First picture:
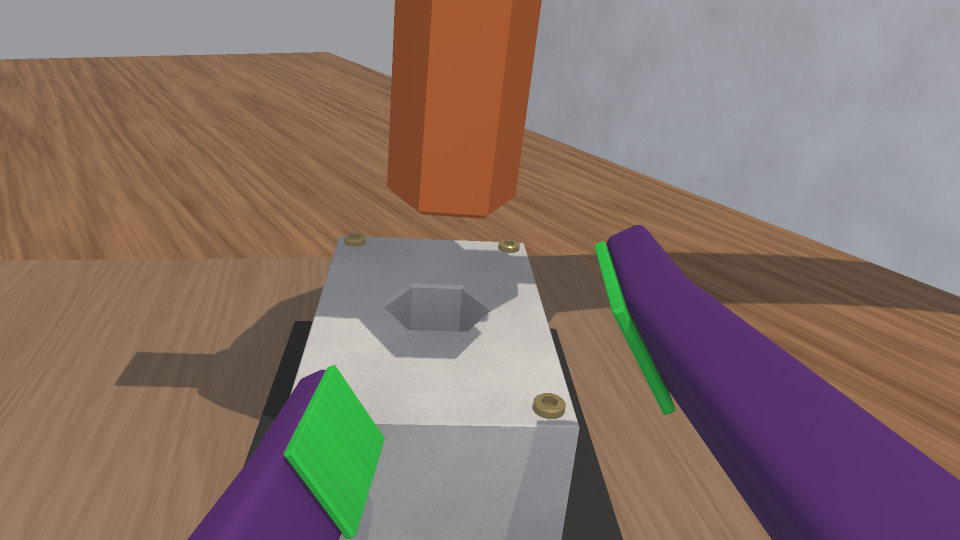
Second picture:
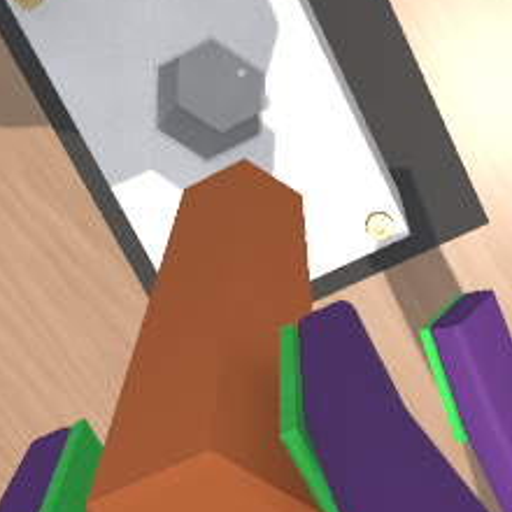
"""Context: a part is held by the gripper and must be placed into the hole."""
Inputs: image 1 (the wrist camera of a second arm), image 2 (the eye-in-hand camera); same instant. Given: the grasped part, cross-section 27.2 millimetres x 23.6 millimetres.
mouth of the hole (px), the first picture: x=437, y=306
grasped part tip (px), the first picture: x=451, y=196
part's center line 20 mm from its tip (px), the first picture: x=459, y=103
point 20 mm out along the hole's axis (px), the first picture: x=441, y=235
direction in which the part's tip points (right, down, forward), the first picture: [-0.10, 0.88, 0.46]
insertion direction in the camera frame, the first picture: [-0.07, 0.90, 0.42]
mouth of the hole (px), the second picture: x=208, y=101
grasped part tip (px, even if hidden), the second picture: x=241, y=223
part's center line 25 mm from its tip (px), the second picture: x=237, y=264
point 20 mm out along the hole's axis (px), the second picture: x=198, y=116
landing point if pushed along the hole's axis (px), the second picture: x=253, y=180
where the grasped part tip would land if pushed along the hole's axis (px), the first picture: x=442, y=348
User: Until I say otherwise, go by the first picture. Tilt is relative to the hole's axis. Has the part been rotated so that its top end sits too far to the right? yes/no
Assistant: yes
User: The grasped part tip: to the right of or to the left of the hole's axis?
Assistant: right
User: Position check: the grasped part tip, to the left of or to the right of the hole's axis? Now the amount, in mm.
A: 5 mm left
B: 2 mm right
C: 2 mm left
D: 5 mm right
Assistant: B
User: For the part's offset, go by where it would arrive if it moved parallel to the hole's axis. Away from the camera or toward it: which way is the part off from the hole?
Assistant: toward
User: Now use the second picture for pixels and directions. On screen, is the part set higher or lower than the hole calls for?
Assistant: lower
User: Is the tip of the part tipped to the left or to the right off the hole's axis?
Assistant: left
